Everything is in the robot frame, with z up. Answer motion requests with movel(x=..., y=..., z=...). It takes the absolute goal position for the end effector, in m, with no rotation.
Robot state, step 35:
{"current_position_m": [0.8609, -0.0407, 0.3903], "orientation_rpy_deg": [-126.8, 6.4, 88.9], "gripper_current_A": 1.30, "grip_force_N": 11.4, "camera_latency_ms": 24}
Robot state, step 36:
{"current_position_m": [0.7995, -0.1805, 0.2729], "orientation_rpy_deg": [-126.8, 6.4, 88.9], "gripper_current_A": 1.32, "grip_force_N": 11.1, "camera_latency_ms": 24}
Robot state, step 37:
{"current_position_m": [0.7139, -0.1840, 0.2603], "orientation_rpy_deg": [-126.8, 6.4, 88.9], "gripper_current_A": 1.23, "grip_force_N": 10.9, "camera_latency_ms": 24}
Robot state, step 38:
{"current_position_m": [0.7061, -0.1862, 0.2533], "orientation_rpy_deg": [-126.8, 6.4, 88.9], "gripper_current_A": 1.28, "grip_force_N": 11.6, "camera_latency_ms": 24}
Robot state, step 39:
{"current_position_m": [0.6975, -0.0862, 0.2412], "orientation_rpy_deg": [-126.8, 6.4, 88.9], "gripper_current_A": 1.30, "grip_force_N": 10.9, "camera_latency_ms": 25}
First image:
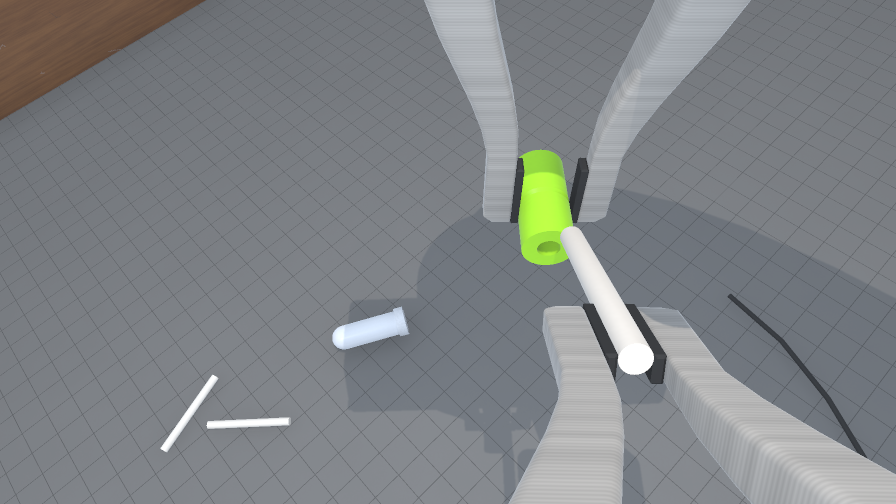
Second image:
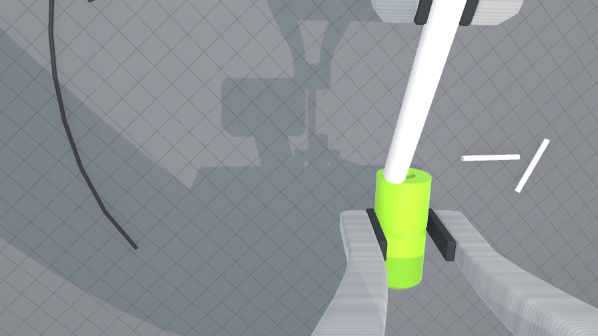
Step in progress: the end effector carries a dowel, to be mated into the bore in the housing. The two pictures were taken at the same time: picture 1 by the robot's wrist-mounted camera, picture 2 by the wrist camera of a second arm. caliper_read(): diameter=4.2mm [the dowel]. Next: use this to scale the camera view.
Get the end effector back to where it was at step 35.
movel(x=0.8609, y=-0.0407, z=0.3903)
